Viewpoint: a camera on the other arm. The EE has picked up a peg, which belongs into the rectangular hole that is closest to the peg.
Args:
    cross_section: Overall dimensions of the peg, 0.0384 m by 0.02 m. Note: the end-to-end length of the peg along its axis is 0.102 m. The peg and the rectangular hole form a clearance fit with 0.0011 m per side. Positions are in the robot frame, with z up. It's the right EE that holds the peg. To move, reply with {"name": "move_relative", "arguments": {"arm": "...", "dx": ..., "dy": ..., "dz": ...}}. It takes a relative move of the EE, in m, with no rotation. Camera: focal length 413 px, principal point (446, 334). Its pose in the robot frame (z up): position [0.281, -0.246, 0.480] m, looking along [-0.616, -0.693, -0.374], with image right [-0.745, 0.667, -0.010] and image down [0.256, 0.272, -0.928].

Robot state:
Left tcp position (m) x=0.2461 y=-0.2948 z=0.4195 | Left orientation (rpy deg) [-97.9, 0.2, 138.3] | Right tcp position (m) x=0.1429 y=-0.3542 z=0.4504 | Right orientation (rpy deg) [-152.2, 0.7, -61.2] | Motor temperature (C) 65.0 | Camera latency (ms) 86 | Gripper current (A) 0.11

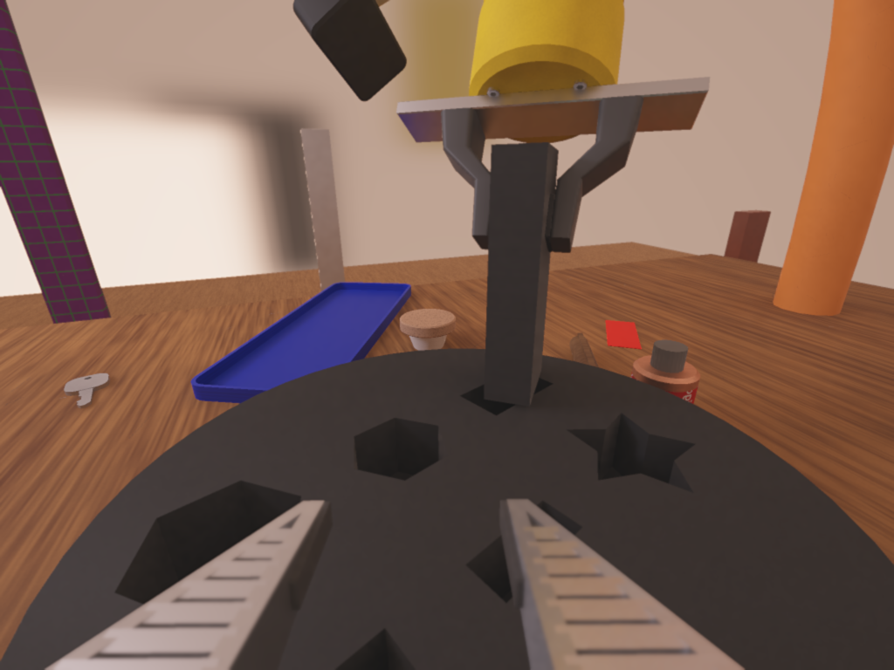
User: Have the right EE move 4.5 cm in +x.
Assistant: {"name": "move_relative", "arguments": {"arm": "right", "dx": 0.0450, "dy": 0.0000, "dz": 0.0000}}

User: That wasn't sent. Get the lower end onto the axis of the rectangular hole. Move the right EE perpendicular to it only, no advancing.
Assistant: {"name": "move_relative", "arguments": {"arm": "right", "dx": 0.0054, "dy": 0.0004, "dz": 0.0000}}
